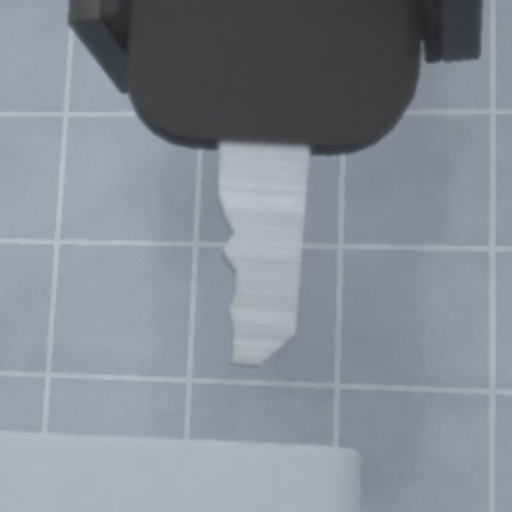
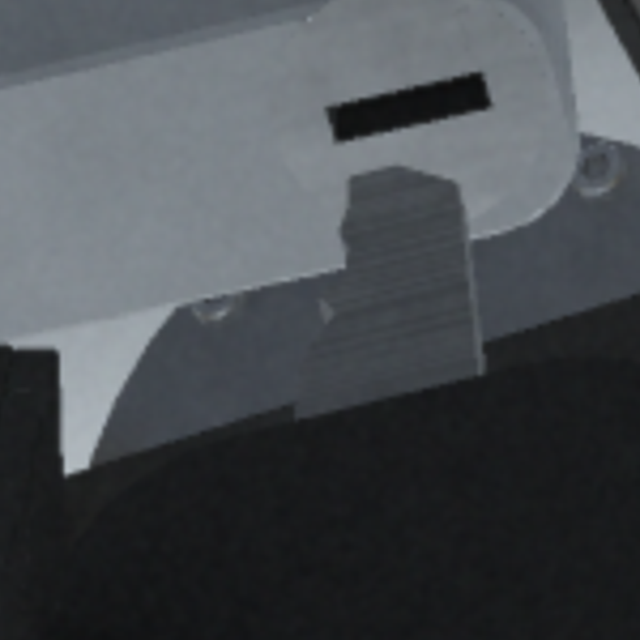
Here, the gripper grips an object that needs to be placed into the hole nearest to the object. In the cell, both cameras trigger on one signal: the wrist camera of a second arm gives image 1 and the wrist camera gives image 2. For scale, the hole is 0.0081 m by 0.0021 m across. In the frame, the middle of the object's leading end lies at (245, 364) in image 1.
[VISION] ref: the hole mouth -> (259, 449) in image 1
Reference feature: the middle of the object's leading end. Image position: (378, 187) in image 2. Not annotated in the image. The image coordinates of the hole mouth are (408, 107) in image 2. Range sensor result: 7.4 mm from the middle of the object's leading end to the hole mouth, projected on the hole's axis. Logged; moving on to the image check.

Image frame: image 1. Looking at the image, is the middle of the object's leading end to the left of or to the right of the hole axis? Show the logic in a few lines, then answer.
Tip at (245, 364), hole at (259, 449)
Gap along the axis ≈ 7.4 mm
Pushed straight in, it lands at (242, 448)
Its miss has a component of 16.8 px to the left
Scale that way ≈ 11.74 px/mm
Offset = 16.8 / 11.74 = 1.4 mm
Final answer: left

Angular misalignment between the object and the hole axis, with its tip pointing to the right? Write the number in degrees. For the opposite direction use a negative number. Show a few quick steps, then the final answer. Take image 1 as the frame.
Tip at (245, 364)
30 mm back along its center line: (271, 36)
If it were straight, that would be at (256, 36)
The difference has a component of 15.0 px to the right
At about 11.41 px/mm, that's 15.0 / 11.41 = 1.3 mm
Its tail end leans asin(1.3 / 30) = 2° that way, so its tip points to the left
Final answer: -2
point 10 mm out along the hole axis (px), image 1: (263, 336)
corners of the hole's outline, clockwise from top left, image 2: (324, 106), (482, 70), (493, 107), (335, 143)
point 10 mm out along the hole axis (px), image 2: (407, 209)
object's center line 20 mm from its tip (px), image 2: (391, 433)
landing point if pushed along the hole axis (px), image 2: (380, 113)

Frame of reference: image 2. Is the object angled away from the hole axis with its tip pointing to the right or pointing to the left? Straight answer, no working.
left
